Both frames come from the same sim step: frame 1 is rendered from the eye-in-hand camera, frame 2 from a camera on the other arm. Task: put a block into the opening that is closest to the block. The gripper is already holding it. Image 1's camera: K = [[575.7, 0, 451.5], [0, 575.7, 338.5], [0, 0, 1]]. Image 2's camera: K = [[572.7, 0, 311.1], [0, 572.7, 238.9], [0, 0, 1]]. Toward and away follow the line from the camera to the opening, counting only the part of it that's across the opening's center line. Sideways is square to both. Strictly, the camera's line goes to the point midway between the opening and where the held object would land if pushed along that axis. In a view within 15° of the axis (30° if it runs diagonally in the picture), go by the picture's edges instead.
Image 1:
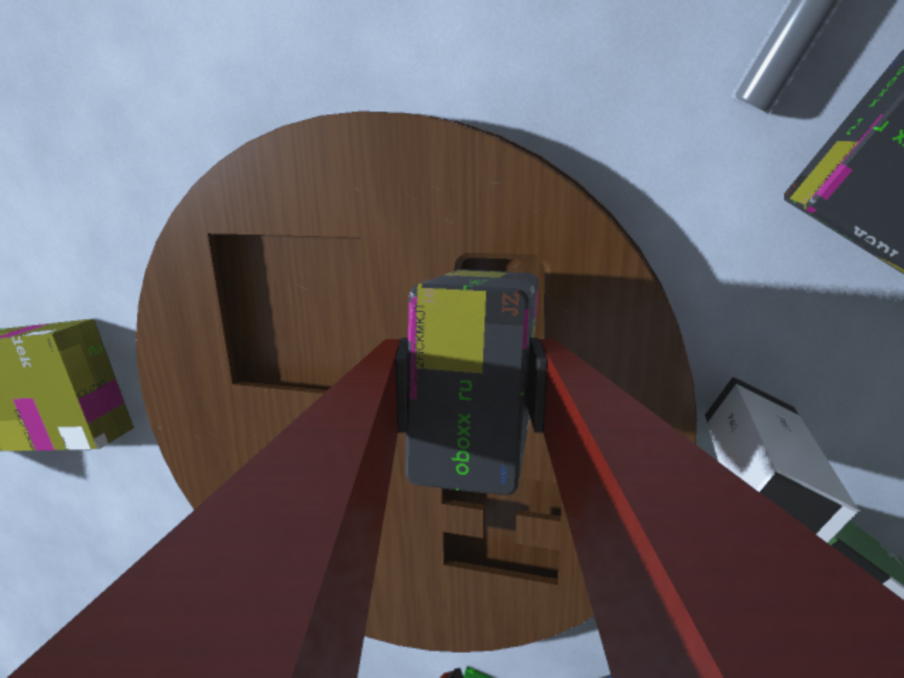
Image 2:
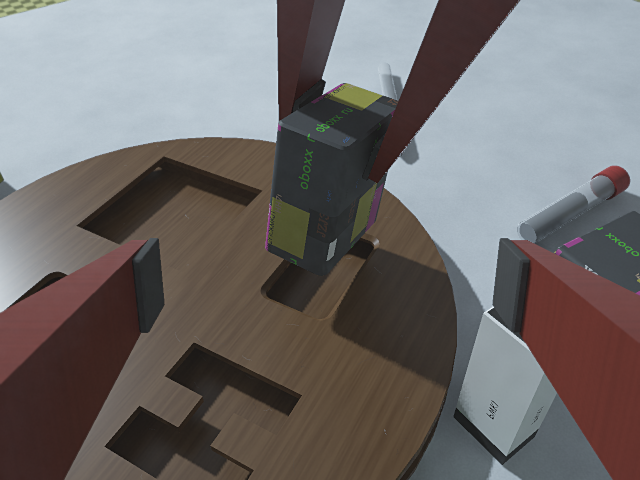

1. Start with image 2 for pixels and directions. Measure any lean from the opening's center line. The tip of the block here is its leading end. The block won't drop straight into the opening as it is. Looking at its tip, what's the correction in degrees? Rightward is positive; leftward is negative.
+9°
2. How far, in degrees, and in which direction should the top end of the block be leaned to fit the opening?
9° to the left
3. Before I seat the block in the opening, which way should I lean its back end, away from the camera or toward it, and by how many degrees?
Toward the camera, by 6 degrees.
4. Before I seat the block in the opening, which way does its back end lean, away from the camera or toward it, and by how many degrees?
Away from the camera, by 6 degrees.
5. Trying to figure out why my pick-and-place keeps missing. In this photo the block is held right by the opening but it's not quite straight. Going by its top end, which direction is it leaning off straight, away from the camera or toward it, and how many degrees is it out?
Away from the camera, 6°
